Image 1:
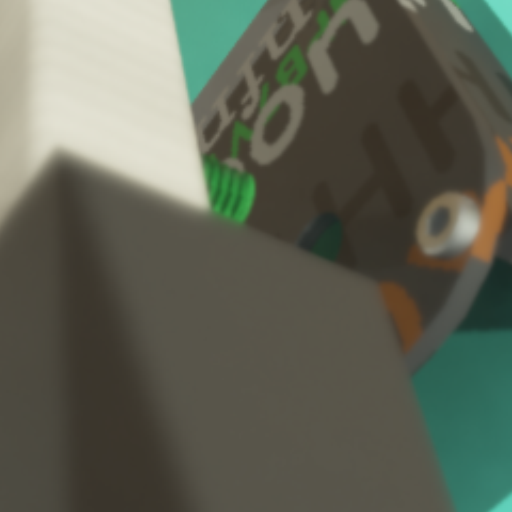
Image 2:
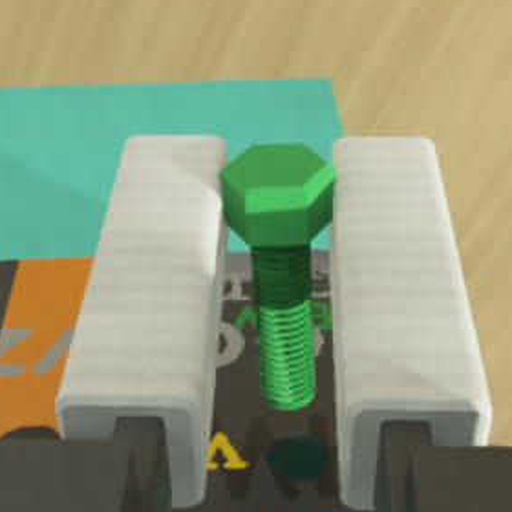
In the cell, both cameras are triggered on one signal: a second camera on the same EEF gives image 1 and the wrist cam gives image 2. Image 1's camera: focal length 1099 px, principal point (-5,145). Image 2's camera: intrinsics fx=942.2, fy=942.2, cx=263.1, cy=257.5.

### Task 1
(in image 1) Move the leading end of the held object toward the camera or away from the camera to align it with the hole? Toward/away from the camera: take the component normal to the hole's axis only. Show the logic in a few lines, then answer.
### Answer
Image 1: tip at (236,205), hole at (315,250)
Image 2: tip at (288,392), hole at (298,456)
Let g be the gap along the axis, d the offset away from image 1's camera, and s the offset downward in image 1
s ≈ -0.6 mm
In image 1 it looks 7.4 mm out along the axis: 0.87 g + 0.5 d = 7.4
In image 2 it looks -1.2 mm across the axis (right is positive): -0.56 d - 0.83 s = -1.2
Solving: g = 6.8 mm, d = 3.0 mm
So: Toward
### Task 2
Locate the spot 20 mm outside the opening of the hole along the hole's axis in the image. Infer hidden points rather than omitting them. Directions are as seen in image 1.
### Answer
(110,155)
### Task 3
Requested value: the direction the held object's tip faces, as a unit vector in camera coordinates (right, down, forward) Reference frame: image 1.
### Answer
[0.90, 0.38, 0.19]
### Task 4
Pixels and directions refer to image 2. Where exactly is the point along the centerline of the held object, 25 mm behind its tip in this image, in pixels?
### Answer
(277,194)
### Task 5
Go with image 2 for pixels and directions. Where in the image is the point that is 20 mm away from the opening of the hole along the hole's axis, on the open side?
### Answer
(301,314)
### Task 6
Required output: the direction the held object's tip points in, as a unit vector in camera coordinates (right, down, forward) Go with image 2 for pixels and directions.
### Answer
[0.05, 0.82, 0.57]
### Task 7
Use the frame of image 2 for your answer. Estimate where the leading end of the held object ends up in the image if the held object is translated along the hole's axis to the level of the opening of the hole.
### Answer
(287,435)
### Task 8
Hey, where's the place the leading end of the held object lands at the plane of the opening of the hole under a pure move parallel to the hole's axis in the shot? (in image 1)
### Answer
(300,235)
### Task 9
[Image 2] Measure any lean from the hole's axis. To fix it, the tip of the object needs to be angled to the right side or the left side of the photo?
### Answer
It needs to be angled to the left side.
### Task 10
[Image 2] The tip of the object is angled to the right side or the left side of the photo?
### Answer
It is angled to the right side.
